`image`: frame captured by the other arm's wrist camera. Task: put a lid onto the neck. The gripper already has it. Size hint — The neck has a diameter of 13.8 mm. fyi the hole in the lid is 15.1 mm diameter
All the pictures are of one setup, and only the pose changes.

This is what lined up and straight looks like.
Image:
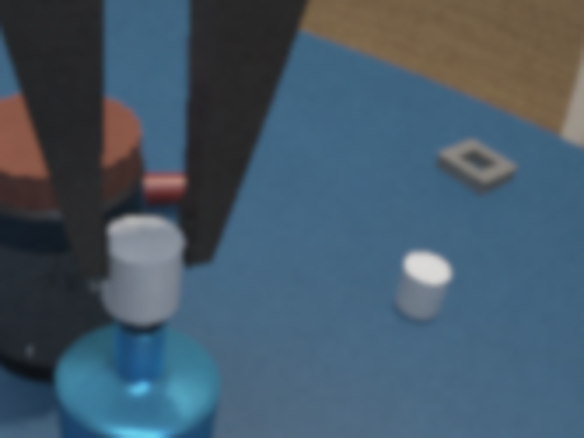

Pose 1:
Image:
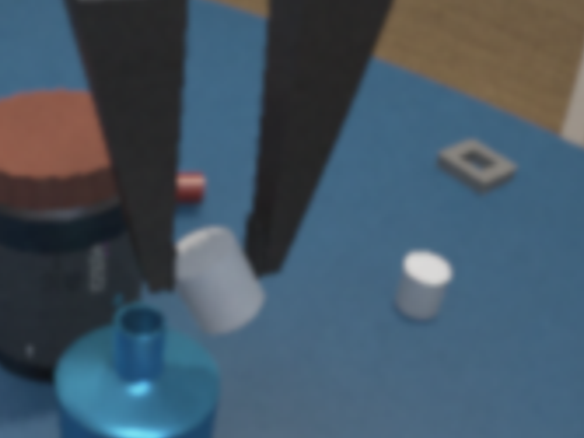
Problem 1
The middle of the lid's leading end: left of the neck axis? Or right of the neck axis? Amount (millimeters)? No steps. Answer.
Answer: right, 22.6 mm

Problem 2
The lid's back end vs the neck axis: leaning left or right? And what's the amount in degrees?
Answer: left, 29°

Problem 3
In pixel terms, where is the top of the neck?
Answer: x=140, y=320

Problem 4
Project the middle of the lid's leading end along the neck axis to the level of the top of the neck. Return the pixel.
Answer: x=227, y=322

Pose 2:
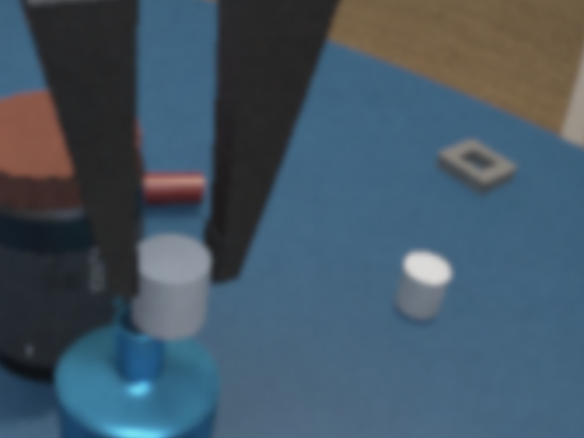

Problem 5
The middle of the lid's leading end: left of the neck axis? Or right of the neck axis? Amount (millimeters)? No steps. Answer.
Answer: right, 7.2 mm

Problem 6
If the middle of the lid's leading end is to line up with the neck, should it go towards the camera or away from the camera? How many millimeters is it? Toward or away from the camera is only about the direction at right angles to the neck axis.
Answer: towards, 2.4 mm

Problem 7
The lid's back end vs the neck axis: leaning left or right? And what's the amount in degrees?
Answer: 0°

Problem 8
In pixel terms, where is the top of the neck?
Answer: x=140, y=320

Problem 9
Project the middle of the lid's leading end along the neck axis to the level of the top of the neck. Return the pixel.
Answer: x=168, y=315

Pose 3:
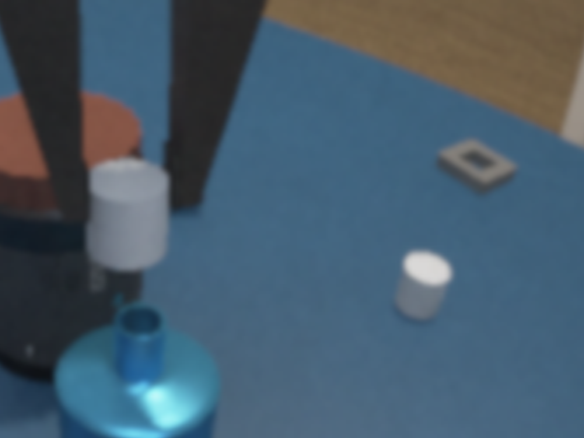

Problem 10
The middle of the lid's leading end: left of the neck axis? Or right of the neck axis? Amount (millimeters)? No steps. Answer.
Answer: left, 3.9 mm

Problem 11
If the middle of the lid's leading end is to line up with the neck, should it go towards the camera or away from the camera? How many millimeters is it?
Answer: towards, 0.6 mm

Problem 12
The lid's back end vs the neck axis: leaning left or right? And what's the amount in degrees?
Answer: left, 1°

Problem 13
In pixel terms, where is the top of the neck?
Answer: x=140, y=320

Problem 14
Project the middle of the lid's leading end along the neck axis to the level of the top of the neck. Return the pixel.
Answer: x=125, y=318

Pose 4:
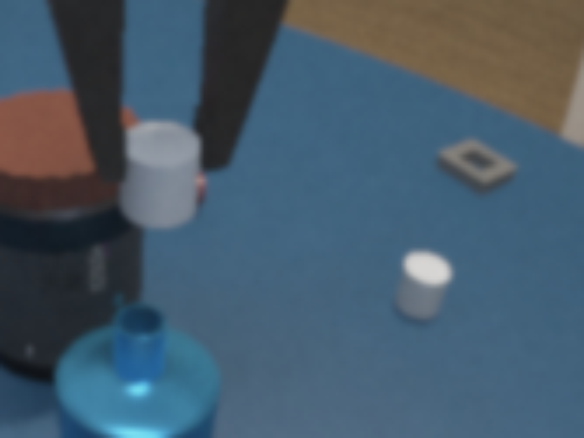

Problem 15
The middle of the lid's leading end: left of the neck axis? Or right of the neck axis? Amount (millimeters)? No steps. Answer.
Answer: right, 3.4 mm

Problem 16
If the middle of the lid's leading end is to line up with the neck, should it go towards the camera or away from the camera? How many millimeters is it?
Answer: towards, 15.5 mm

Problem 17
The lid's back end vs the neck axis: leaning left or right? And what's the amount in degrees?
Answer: 0°

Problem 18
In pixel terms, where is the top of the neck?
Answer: x=140, y=320

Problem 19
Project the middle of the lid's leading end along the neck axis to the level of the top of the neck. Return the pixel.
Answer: x=155, y=282

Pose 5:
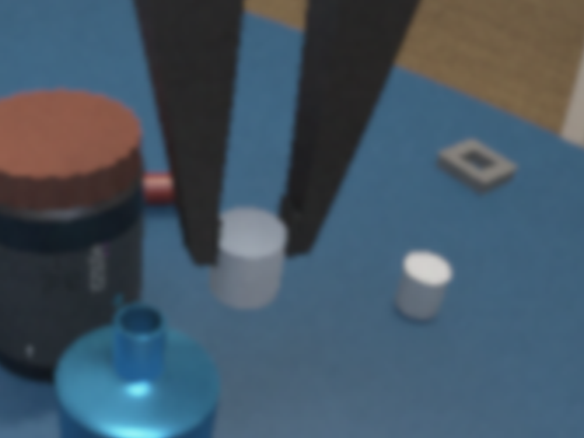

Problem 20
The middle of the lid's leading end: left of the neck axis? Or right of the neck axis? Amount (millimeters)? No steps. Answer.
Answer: right, 26.5 mm

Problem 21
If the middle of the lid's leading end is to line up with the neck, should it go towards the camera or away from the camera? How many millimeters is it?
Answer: towards, 16.8 mm

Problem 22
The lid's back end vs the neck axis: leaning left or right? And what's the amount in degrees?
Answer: left, 2°

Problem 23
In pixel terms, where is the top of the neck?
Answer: x=140, y=320

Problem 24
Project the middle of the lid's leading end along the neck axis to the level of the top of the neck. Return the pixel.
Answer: x=243, y=288

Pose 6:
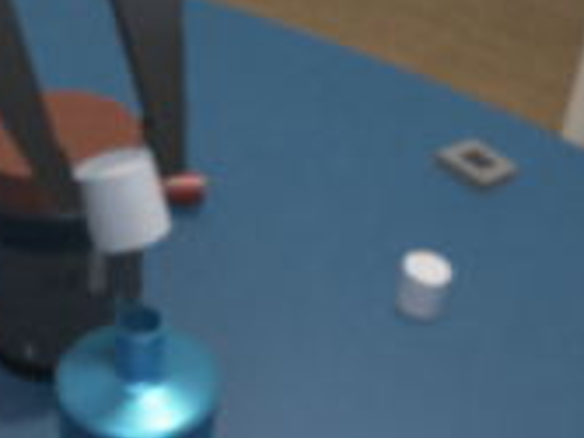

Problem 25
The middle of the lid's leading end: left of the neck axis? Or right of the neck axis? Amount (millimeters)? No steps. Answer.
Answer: left, 2.7 mm

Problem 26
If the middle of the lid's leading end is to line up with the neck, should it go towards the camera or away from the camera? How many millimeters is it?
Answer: towards, 4.0 mm

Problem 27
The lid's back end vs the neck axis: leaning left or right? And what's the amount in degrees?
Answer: left, 16°

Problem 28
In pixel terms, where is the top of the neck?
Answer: x=140, y=320

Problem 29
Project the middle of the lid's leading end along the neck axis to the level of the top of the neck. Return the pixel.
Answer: x=130, y=309

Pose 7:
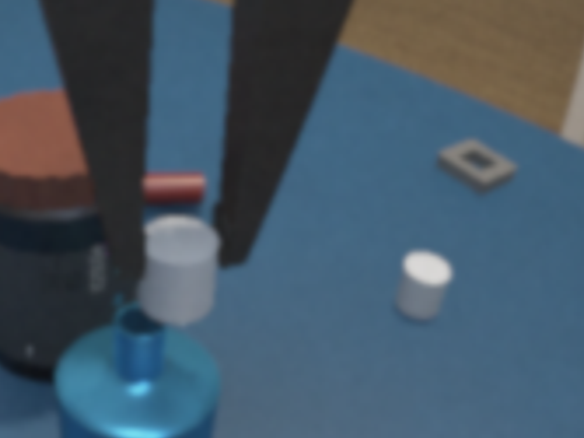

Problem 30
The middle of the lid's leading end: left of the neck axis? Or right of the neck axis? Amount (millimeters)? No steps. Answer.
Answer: right, 8.8 mm

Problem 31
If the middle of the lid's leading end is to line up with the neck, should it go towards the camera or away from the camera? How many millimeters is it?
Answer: towards, 2.4 mm

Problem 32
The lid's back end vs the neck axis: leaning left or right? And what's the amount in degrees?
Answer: left, 1°

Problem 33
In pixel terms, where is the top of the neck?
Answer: x=140, y=320

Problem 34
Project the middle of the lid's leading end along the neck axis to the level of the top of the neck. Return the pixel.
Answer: x=174, y=315
